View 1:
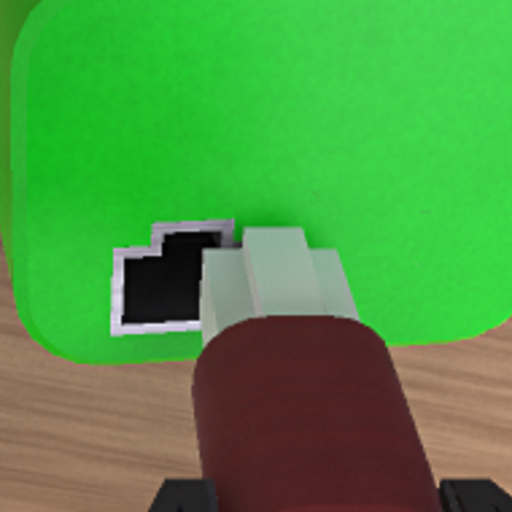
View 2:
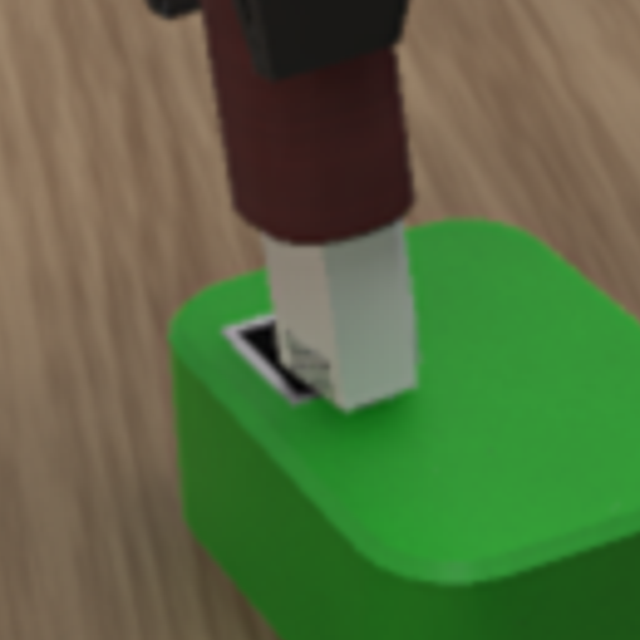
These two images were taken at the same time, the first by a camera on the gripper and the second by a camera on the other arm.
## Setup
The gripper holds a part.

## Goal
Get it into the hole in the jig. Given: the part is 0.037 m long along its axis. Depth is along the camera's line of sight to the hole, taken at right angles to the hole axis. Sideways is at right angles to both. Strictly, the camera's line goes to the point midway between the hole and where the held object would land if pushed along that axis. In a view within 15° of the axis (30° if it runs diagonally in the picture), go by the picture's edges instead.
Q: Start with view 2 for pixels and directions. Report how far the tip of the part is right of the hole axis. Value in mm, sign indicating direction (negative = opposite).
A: 3.8
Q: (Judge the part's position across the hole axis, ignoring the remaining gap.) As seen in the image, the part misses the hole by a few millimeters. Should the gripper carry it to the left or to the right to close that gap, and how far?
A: To the left, 3.8 mm
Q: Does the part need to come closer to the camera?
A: No.
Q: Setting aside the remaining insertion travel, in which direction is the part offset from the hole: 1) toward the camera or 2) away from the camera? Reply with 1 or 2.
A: 1
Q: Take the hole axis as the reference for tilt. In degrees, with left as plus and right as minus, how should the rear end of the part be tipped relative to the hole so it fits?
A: -6°
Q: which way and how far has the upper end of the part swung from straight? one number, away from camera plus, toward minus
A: +6°
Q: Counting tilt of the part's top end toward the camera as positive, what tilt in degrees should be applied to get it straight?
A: 6°
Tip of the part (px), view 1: (266, 280)
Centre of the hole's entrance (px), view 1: (188, 288)
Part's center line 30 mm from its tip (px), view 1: (319, 505)
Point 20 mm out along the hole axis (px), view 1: (244, 416)
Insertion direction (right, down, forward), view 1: [-0.14, -0.58, 0.80]
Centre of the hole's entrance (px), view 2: (302, 353)
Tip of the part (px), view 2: (349, 376)
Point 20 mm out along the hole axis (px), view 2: (292, 138)
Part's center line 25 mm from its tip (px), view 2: (307, 89)
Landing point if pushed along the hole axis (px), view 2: (349, 387)
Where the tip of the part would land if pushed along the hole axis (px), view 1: (263, 274)
